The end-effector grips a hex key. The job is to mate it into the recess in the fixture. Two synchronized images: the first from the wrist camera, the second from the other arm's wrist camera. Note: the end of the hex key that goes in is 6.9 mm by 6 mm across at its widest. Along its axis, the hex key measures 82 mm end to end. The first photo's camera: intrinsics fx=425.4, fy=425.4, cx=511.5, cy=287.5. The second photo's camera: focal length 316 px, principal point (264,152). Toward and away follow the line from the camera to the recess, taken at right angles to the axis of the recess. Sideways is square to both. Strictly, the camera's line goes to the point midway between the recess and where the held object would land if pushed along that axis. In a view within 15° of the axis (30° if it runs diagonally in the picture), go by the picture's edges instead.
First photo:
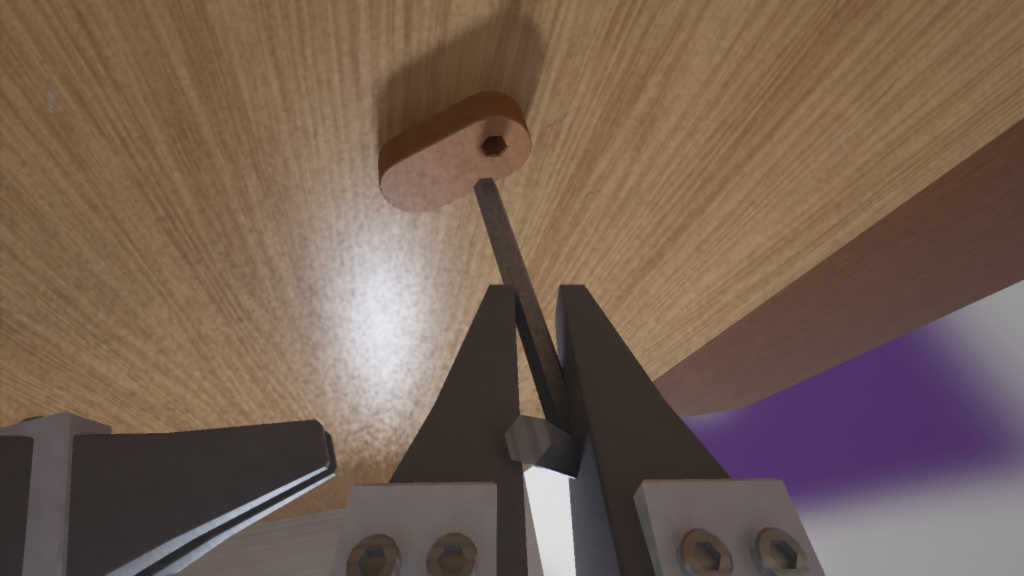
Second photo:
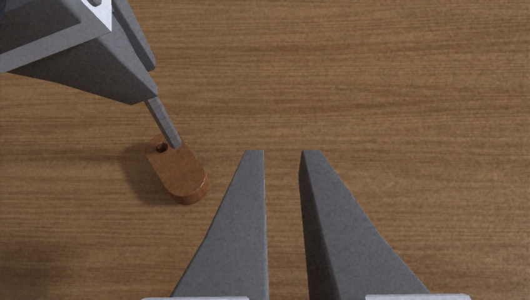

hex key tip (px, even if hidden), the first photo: (484,185)
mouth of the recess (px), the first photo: (494,146)
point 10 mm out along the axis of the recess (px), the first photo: (500,172)
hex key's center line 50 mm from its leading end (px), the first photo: (534,332)
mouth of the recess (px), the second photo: (161,147)
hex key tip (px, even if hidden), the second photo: (176,144)
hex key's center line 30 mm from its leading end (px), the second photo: (154,105)
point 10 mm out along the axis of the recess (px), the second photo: (155,136)
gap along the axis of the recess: 4.5 mm
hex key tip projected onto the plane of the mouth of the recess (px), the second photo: (178,149)
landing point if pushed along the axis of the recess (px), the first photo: (482,174)
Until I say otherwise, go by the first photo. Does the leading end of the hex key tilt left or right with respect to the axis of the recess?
left
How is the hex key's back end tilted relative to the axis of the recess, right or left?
right
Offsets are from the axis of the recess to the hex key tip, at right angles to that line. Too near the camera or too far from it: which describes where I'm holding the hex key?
Too far from it.
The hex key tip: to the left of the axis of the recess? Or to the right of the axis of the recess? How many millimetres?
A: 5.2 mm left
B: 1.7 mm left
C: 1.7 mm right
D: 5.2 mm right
A
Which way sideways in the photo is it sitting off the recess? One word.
left
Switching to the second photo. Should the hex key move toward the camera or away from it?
away
